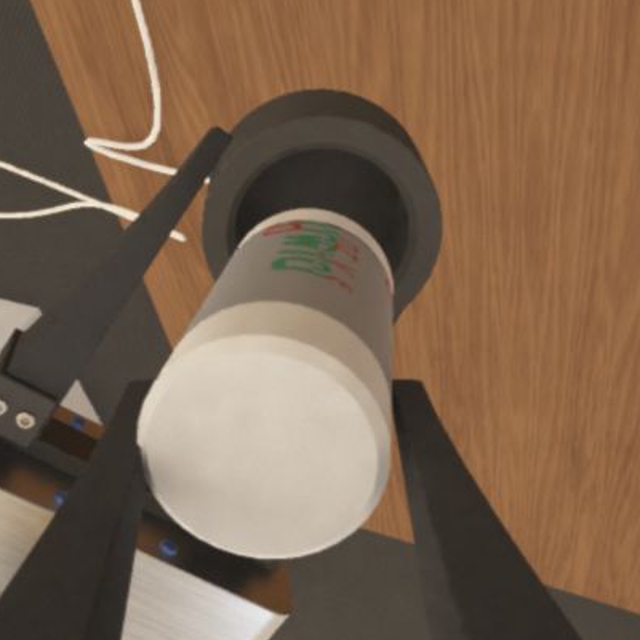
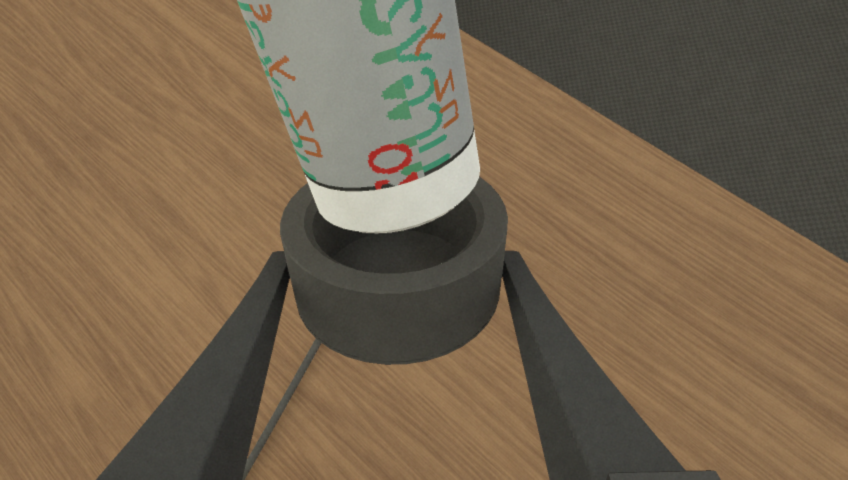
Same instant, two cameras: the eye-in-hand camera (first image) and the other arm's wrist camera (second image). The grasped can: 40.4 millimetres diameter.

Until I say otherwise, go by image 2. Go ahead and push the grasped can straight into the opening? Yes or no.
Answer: No. Swing the grasped can's tail end 11° right and 2° towards the camera, pivoting on its leading end. Shift the grasped can 8.1 mm away from the camera. Then guide it straight in.
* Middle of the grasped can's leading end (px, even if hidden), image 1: [310, 287]
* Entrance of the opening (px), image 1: [322, 237]
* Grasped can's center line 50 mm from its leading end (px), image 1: [286, 371]
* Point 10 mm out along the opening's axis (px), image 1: [324, 253]
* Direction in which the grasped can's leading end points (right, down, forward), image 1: [0.09, -0.39, 0.92]
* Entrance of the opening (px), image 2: [394, 212]
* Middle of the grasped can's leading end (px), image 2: [398, 186]
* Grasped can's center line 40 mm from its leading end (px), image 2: [354, 19]
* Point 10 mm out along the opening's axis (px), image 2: [392, 181]
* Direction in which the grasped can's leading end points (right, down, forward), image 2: [0.19, 0.77, 0.60]
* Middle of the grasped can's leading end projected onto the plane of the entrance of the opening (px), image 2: [400, 230]
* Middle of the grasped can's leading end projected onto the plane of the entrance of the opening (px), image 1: [308, 264]
